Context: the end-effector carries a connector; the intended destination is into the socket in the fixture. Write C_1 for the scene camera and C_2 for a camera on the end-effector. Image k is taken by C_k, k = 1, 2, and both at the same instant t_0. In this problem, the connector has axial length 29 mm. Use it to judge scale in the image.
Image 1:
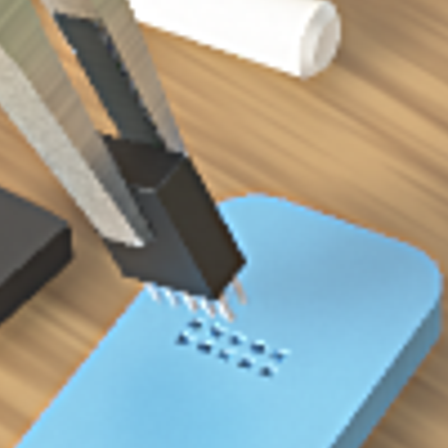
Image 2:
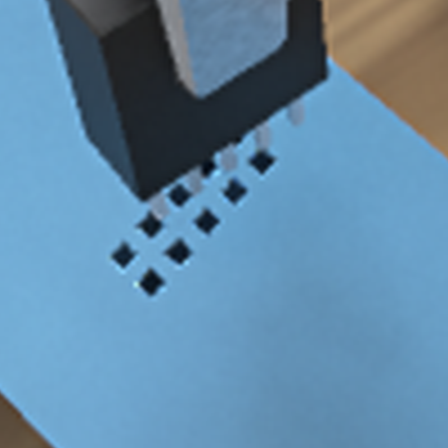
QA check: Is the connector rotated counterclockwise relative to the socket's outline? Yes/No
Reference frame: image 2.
No
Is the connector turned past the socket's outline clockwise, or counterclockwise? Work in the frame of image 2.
clockwise
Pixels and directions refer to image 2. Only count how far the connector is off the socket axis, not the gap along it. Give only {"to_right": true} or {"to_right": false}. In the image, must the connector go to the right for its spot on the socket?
{"to_right": false}
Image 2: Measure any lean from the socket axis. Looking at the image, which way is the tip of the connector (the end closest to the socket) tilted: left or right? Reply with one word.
left
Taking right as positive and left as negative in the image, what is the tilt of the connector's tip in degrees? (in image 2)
-6°
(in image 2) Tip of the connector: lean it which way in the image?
Right
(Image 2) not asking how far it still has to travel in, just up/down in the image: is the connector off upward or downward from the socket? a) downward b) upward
b
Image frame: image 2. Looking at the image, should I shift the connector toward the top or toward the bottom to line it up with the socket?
Shift it toward the bottom of the image.
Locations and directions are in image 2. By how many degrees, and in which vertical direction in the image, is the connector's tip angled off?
18° down
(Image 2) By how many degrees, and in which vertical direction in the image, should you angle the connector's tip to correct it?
18° up
